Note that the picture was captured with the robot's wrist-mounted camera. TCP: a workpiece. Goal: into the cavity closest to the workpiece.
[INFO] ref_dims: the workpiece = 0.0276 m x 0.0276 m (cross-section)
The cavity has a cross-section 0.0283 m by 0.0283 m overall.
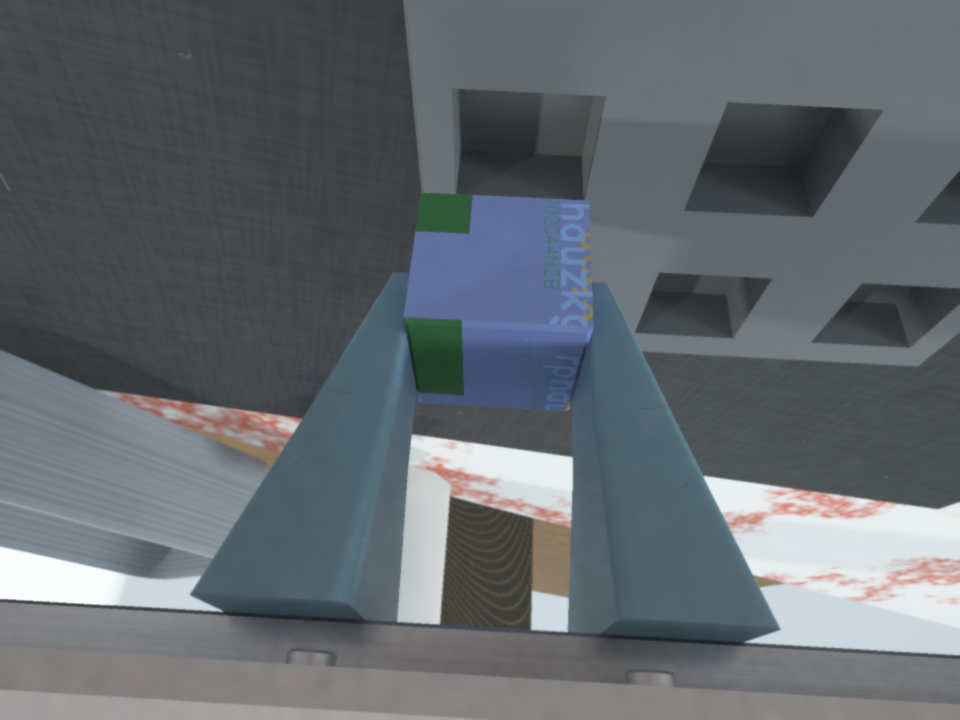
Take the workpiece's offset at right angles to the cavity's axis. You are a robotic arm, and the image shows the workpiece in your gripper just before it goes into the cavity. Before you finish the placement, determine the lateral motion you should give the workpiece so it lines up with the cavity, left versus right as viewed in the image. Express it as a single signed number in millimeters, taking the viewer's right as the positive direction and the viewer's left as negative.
+3 mm
